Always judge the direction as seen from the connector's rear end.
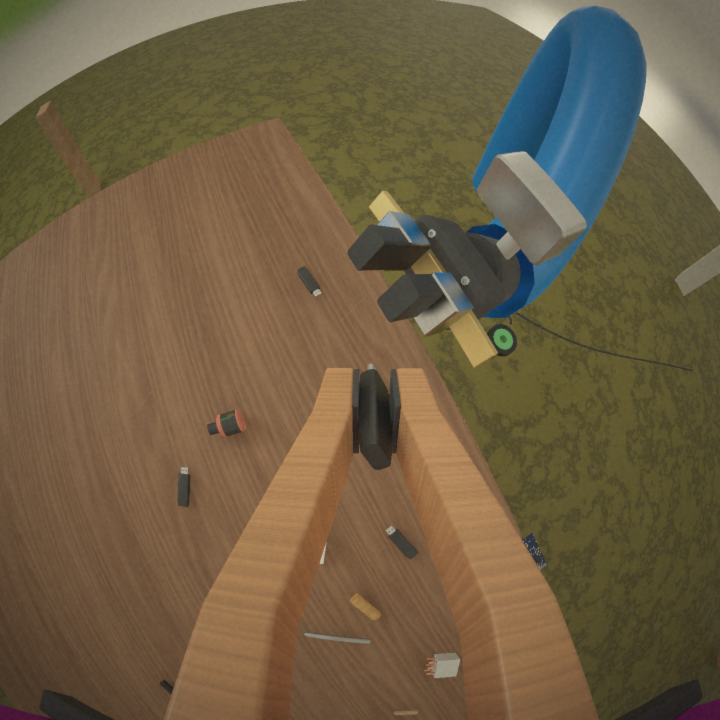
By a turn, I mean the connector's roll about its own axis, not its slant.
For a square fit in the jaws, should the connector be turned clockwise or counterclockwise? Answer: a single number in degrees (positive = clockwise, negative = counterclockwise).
27
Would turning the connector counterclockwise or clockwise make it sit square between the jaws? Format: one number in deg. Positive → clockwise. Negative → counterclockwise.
27
